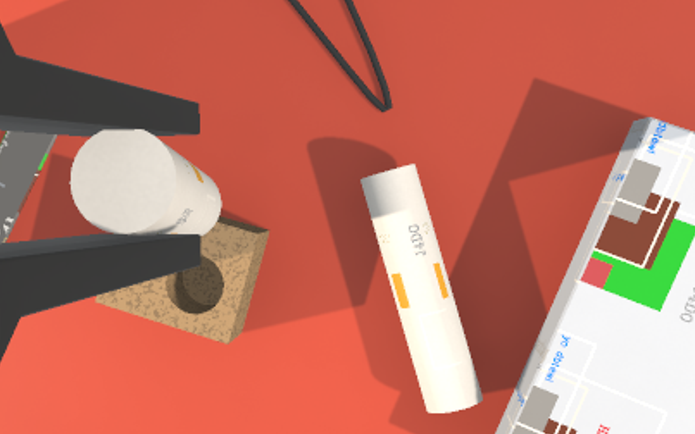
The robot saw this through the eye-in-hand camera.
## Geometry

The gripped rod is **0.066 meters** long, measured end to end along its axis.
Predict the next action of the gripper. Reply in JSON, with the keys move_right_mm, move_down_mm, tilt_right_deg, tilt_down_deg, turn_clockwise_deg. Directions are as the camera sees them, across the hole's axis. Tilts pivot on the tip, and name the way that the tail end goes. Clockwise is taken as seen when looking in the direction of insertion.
{"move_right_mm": -12.4, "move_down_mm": 23.7, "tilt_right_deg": -6, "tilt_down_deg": 4, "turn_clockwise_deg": 0}
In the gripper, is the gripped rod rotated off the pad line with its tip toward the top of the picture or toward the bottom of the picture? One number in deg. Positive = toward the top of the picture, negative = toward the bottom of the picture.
-4
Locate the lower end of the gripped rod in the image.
(185, 203)
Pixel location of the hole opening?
(194, 284)
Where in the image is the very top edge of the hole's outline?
(194, 254)
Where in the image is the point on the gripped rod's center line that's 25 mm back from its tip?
(167, 196)
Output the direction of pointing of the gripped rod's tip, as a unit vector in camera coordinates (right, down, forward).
[0.14, 0.03, 0.99]
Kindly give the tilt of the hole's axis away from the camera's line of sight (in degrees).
15°
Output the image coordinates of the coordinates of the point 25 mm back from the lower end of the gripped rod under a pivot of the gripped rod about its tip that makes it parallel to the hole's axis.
(152, 206)
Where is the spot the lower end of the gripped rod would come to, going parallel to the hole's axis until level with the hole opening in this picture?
(239, 198)
